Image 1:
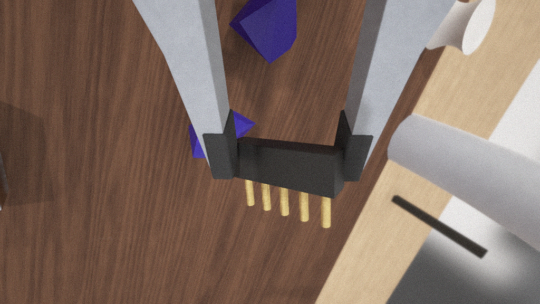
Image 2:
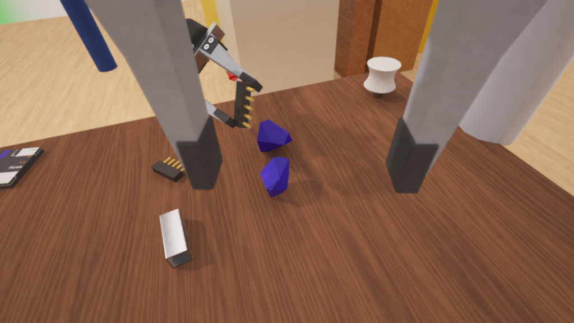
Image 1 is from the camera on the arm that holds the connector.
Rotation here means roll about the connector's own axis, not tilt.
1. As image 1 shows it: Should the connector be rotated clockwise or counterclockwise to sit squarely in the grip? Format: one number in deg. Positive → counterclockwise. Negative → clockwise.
+31
